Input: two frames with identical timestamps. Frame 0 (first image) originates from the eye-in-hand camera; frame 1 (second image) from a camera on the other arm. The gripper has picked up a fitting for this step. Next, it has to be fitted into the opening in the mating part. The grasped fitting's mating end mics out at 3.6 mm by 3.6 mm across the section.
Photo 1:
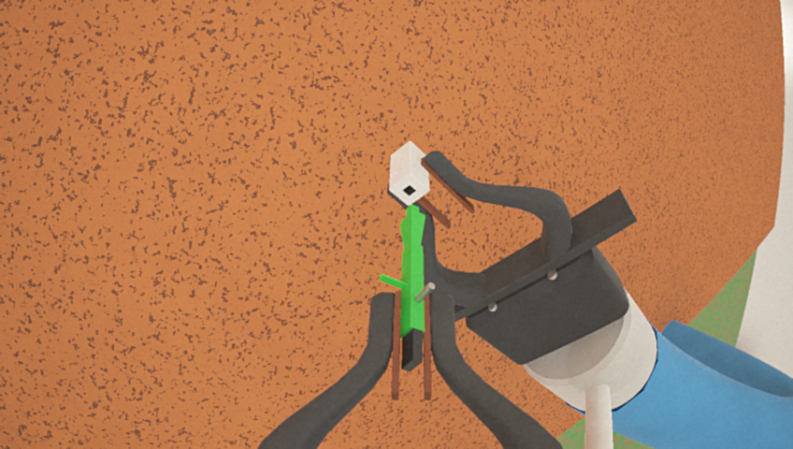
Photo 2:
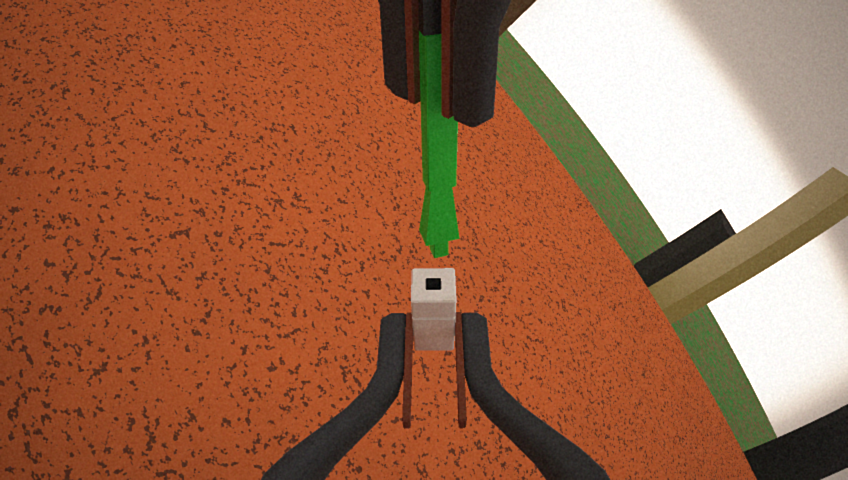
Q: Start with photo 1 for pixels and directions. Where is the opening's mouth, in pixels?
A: (409, 190)
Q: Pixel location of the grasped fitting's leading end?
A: (412, 209)
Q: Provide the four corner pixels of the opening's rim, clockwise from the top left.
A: (401, 190), (409, 184), (416, 190), (409, 196)
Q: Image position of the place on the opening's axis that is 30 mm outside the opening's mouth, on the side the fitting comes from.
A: (409, 247)
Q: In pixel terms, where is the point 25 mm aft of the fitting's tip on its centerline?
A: (412, 260)
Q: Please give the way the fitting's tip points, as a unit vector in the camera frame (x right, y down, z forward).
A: [0.03, -0.67, 0.74]
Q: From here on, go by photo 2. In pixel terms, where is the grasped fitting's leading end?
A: (439, 251)
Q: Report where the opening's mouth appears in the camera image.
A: (433, 283)
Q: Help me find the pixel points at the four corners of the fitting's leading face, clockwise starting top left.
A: (429, 248), (443, 245), (448, 255), (433, 258)
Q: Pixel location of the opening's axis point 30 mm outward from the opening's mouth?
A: (432, 192)
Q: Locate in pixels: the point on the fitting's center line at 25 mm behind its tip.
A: (439, 164)
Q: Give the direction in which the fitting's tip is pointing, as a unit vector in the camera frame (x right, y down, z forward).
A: [0.02, 0.72, 0.70]
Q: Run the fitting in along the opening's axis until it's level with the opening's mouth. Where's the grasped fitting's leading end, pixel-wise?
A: (438, 284)
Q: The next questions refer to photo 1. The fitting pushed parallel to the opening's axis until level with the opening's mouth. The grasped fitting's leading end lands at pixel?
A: (412, 188)
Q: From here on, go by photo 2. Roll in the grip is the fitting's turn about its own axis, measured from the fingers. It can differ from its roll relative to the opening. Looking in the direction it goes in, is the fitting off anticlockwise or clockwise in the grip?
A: clockwise
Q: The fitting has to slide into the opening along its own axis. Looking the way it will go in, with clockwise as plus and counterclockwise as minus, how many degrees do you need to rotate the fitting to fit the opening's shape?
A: +17°
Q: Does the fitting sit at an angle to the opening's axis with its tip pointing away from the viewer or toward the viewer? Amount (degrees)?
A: 1 degree toward
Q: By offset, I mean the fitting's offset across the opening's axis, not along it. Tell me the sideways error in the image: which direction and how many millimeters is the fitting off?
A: Right, 1.4 mm
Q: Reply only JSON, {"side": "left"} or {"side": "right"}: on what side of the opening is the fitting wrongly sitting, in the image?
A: {"side": "right"}
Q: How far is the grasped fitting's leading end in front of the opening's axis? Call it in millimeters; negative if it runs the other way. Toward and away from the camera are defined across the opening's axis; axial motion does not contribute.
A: 0.0
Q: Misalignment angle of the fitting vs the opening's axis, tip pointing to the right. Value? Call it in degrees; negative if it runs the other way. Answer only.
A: 0
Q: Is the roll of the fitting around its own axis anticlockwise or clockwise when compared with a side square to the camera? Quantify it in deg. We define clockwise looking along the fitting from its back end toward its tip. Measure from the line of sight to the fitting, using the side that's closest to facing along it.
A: 18 degrees anticlockwise
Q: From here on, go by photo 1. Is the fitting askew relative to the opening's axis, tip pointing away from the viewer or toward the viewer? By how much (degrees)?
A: 1 degree away
